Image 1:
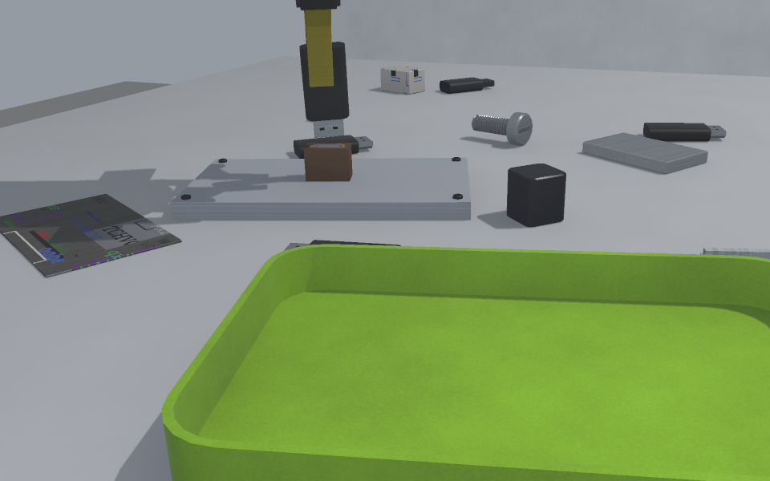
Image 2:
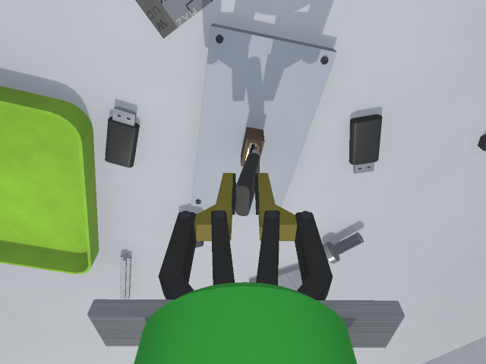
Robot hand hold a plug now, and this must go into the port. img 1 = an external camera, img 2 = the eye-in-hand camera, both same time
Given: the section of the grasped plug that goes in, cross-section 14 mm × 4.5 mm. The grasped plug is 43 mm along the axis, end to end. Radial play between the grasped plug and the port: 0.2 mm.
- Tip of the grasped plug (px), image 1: (329, 134)
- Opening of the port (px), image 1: (327, 145)
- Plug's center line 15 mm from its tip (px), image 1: (326, 105)
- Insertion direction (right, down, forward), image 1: [0.03, 0.93, 0.36]
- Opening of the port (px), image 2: (252, 154)
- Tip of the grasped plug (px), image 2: (256, 159)
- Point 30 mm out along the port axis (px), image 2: (253, 182)
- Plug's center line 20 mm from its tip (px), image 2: (250, 176)
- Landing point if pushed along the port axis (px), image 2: (255, 155)
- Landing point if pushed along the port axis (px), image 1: (329, 144)
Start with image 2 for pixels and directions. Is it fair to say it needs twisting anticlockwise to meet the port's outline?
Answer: No
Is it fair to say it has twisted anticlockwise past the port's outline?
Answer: Yes
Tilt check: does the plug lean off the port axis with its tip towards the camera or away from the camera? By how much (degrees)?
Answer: 2 deg away
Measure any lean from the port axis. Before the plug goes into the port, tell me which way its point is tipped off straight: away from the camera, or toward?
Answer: Away
